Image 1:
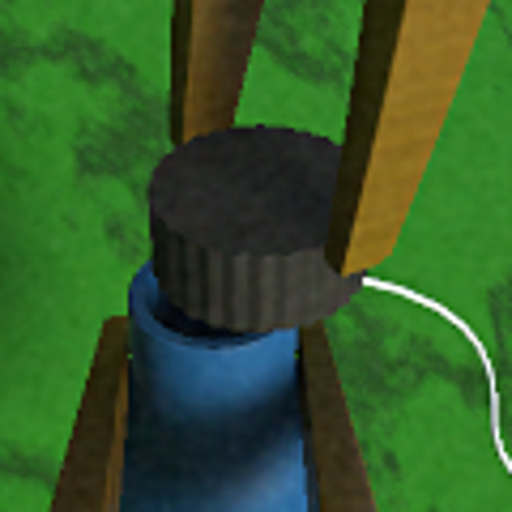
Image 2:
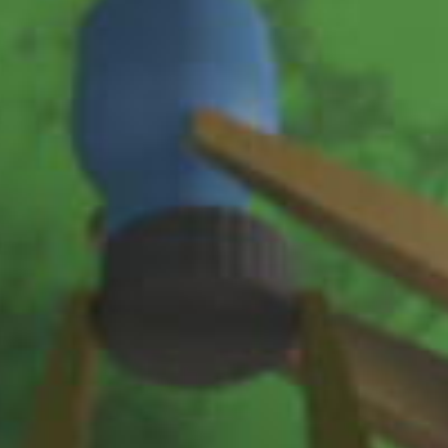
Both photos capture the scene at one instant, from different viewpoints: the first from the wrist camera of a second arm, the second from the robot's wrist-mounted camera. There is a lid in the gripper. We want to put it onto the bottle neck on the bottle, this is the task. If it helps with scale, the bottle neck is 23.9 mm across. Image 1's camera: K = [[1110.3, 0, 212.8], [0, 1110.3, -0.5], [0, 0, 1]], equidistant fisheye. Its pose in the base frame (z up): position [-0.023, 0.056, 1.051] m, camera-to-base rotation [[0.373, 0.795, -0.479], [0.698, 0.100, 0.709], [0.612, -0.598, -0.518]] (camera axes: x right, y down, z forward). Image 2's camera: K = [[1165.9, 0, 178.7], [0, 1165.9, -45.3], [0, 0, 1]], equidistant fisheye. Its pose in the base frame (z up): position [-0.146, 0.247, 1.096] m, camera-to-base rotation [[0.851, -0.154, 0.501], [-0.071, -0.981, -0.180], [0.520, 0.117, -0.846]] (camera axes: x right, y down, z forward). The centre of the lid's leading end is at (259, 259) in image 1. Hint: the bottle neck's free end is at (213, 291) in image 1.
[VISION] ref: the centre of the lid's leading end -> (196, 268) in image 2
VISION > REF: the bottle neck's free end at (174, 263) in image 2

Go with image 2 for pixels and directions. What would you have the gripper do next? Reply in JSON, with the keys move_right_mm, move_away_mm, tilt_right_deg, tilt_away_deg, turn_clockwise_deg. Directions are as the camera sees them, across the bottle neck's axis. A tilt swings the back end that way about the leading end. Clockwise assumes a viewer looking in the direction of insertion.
{"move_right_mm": -3.5, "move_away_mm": 5.3, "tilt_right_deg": 1, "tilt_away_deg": 0, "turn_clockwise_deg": 0}

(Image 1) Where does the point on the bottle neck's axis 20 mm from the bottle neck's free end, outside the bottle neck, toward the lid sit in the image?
(213, 176)

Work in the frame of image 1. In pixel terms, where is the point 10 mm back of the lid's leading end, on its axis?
(260, 201)

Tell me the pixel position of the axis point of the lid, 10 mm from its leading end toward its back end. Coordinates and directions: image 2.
(197, 320)

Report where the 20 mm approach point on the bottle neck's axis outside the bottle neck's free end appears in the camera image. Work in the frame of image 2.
(175, 365)

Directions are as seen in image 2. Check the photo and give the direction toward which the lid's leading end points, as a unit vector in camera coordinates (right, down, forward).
[0.01, -0.57, 0.82]

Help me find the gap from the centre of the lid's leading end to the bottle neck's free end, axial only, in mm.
5.6

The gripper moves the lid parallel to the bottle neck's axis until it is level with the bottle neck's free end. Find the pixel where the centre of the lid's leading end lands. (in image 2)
(196, 241)

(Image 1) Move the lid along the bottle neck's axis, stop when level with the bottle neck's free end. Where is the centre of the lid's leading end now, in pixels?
(258, 289)

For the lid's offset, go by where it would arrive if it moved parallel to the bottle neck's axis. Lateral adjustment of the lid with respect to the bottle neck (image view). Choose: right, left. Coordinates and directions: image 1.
Left

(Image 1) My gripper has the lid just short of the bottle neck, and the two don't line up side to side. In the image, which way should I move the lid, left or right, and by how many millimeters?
Left, 6.3 mm
